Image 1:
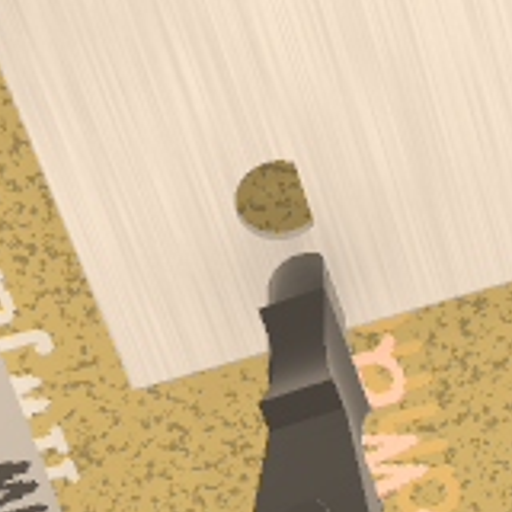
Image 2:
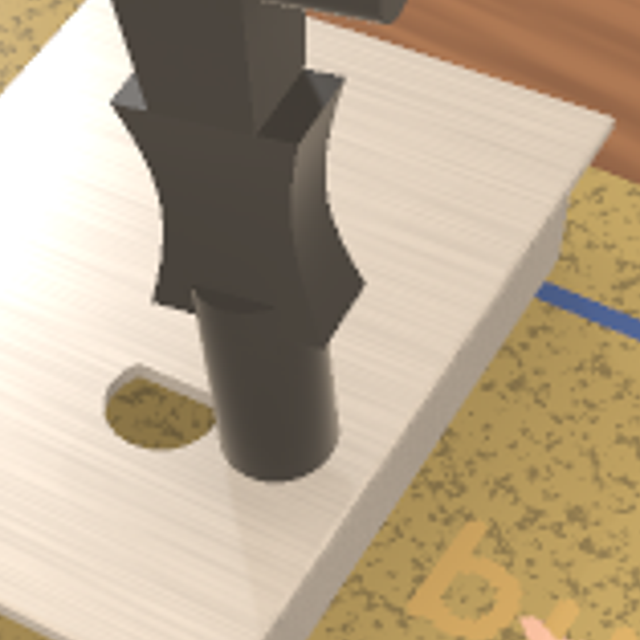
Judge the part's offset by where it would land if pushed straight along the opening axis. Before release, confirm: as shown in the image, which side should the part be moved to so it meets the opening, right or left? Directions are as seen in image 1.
Left

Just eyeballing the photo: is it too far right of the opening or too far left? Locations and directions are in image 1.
It's too far right.

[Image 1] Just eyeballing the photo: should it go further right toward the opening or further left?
It should go further left.

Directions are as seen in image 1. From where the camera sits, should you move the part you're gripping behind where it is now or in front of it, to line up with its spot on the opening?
In front

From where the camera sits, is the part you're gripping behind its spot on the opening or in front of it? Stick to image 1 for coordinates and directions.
Behind

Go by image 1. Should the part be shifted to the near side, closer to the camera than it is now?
Yes

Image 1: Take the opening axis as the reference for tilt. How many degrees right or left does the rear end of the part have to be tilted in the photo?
2° right.

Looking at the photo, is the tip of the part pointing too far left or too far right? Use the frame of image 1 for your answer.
It's pointing too far right.

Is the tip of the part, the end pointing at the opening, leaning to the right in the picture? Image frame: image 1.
Yes

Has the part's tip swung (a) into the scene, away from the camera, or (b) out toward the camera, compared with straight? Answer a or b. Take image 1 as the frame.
a

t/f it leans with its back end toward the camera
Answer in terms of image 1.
true

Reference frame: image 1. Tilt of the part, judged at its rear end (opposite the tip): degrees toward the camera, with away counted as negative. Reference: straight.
7°
